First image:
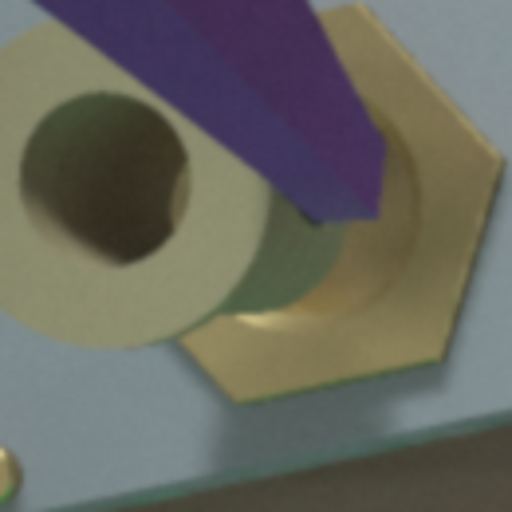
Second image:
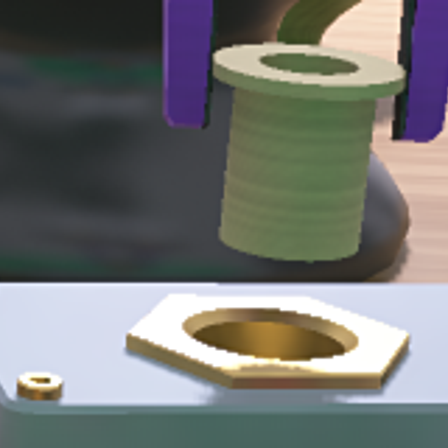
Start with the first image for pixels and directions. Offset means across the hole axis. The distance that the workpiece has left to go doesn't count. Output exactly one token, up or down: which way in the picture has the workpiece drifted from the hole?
down
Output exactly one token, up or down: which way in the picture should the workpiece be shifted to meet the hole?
up
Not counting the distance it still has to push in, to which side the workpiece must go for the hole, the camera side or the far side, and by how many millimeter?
To the far side, 1.3 mm.
